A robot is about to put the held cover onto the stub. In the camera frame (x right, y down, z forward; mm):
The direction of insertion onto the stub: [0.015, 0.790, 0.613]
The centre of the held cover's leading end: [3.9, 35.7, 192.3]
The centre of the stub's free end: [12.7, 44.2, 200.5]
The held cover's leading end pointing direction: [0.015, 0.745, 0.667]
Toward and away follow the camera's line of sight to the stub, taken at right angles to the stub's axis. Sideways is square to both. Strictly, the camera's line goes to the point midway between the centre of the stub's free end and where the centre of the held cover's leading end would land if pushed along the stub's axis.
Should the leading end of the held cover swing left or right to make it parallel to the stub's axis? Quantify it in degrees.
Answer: 0 deg
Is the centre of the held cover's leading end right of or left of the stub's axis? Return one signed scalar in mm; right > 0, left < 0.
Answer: -8.6
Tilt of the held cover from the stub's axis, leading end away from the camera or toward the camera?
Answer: Away
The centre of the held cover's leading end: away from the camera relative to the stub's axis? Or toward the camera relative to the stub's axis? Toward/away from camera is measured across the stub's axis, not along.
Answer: Toward
